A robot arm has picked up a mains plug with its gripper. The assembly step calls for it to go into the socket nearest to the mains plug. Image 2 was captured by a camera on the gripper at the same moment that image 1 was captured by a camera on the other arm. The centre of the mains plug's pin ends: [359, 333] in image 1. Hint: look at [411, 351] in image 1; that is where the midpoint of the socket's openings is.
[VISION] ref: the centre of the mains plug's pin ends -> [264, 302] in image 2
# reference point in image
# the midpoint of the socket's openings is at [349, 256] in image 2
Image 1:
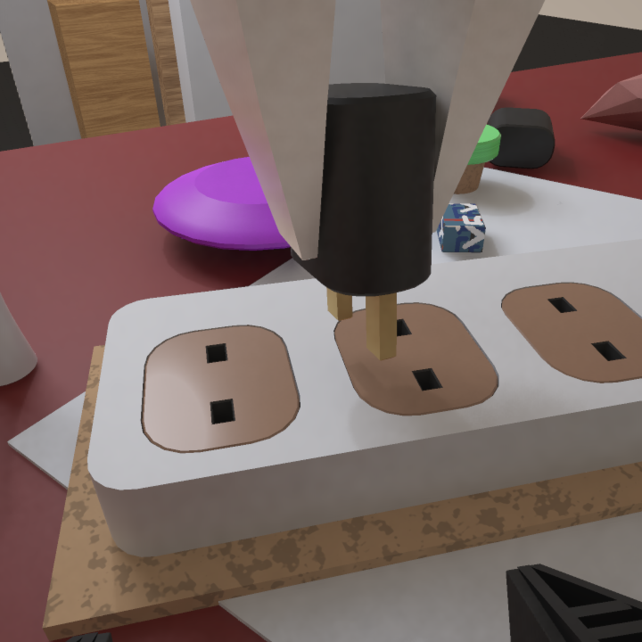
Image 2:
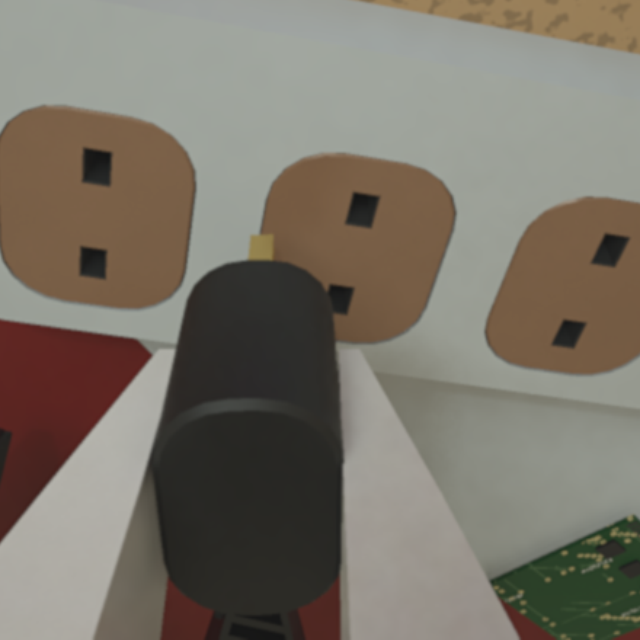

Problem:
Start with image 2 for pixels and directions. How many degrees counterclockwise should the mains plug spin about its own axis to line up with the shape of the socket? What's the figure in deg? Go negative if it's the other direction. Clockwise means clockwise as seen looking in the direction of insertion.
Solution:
-10.9

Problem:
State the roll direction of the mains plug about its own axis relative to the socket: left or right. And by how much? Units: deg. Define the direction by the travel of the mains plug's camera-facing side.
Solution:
left, 10.9°

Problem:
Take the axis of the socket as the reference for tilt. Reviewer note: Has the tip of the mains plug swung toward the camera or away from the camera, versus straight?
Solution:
The tip has swung 8.9° away from the camera.

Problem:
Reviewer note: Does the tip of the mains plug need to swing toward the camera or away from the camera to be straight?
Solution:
The tip needs to swing 8.9° toward the camera.

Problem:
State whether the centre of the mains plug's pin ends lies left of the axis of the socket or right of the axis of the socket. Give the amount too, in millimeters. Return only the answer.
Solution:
left, 15.9 mm

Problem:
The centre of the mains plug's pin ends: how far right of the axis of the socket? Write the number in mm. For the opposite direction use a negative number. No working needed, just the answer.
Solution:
-15.9

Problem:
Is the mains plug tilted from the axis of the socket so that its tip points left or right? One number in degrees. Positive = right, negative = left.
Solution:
-1.4

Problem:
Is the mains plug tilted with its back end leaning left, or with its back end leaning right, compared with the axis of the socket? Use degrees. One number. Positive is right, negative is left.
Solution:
1.4

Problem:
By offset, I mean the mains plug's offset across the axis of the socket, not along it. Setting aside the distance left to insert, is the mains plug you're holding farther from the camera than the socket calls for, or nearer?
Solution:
Farther

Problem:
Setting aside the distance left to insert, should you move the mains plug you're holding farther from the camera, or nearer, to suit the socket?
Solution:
Nearer

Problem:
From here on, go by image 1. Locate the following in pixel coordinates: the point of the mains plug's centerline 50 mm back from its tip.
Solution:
[353, 107]

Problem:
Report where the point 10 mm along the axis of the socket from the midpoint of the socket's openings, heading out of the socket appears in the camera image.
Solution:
[414, 319]

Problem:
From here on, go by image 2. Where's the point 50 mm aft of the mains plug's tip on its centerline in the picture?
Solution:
[252, 501]

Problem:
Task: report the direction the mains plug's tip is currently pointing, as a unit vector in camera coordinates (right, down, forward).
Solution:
[-0.03, -0.46, 0.89]

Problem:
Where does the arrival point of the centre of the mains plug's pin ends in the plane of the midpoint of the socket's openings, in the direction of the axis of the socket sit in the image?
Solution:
[267, 263]

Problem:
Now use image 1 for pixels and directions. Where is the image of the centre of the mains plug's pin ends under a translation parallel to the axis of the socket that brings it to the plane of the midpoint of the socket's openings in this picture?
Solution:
[358, 372]
